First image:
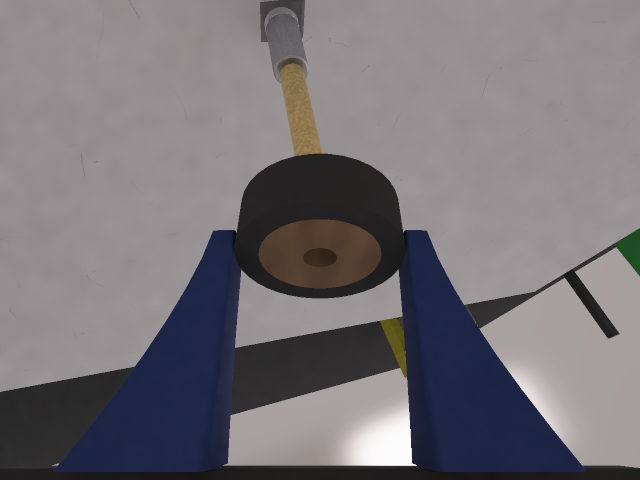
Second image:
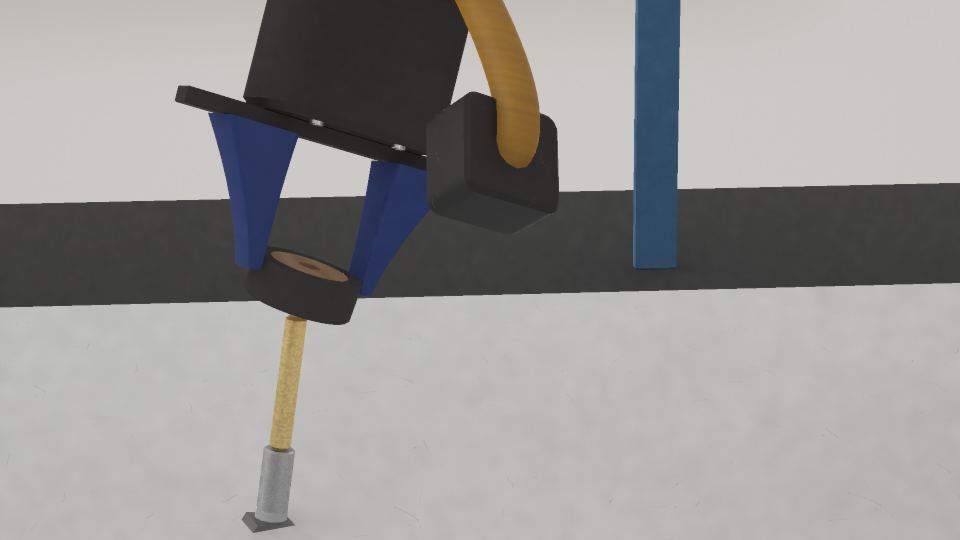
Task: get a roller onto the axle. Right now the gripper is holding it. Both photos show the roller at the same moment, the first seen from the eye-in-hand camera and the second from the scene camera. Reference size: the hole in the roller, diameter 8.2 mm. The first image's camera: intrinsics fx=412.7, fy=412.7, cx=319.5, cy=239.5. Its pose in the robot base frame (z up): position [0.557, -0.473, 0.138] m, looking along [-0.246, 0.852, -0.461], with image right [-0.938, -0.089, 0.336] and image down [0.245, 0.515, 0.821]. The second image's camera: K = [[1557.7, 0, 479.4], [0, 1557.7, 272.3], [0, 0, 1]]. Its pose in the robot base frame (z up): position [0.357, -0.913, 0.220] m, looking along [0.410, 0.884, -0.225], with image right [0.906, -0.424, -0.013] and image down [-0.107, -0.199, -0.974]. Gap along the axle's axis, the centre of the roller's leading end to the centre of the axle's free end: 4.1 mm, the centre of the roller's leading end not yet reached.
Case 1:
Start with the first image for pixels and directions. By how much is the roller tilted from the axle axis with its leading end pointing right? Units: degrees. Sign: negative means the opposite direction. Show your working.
Leading end at (319, 210)
10 mm back along its center line: (319, 241)
If it were straight, that would be at (326, 243)
The difference has a component of 6.2 px left
At about 4.01 px/mm, that's 6.2 / 4.01 = 1.5 mm
Its back end leans asin(1.5 / 10) = 9° that way, so its leading end points right
Answer: 9

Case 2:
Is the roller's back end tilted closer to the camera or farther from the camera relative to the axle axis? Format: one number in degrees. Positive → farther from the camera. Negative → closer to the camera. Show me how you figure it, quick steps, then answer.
If it were straight, the roller would be seen about 56° from end-on
It's seen about 49° from end-on
Its back end leans 56 - 49 = 7° closer to the camera, so its leading end points farther from the camera
Answer: -7
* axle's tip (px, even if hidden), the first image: (317, 195)
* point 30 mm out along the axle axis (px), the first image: (339, 299)
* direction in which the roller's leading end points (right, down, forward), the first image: [0.00, -0.80, 0.60]
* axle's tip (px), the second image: (296, 316)
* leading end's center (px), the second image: (296, 304)
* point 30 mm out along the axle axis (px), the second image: (307, 235)
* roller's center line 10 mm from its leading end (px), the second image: (305, 278)
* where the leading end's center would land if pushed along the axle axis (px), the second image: (295, 315)
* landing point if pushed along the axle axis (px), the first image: (317, 198)

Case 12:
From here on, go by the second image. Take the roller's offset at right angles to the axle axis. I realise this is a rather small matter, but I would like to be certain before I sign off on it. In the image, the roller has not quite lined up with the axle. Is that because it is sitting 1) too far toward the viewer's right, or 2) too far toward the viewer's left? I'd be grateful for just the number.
2

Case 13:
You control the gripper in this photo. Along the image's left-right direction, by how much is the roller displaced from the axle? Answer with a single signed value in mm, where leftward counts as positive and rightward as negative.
+0.6 mm
